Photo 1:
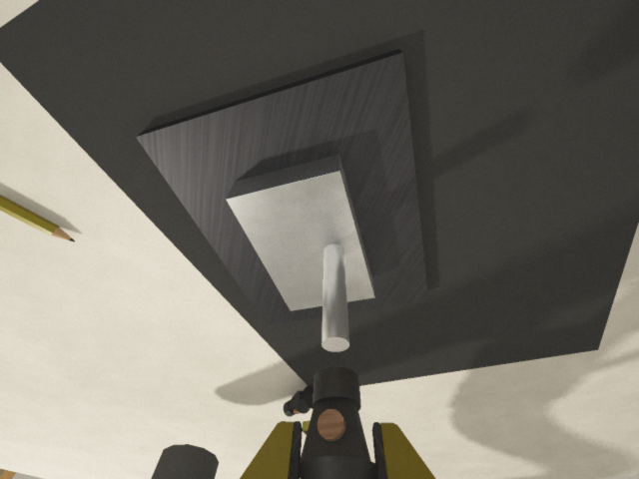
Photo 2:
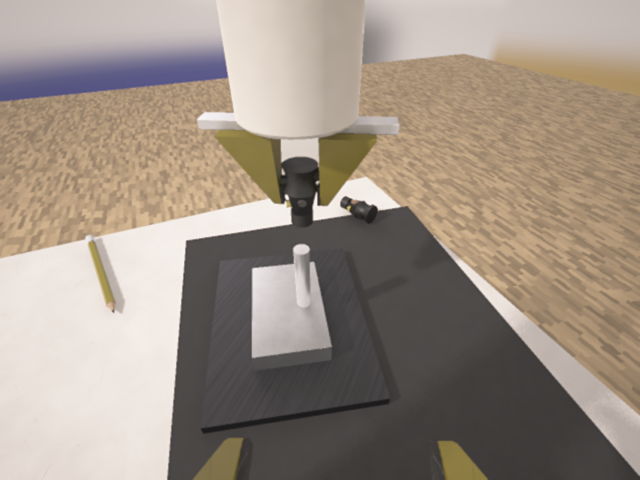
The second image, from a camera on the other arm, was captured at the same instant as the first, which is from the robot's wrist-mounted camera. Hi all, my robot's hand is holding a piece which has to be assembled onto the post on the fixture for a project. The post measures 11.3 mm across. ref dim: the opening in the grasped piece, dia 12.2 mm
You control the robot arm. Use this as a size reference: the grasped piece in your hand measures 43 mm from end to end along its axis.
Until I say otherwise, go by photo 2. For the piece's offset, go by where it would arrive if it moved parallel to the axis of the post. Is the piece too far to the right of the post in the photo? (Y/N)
Y
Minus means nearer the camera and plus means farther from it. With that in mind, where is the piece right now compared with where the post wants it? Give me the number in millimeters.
+9.1 mm
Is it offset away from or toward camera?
Away
